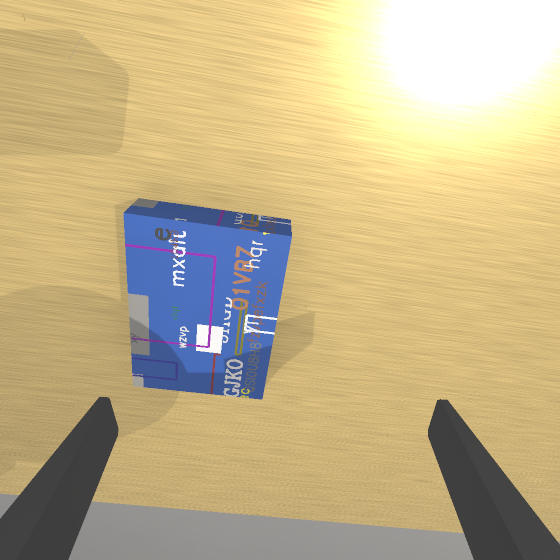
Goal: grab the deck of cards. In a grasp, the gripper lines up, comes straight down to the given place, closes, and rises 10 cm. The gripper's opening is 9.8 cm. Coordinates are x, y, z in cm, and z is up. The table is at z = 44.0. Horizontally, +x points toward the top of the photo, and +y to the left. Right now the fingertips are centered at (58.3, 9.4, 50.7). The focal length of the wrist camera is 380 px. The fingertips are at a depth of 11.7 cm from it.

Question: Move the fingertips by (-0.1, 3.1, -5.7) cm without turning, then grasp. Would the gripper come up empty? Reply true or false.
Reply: false
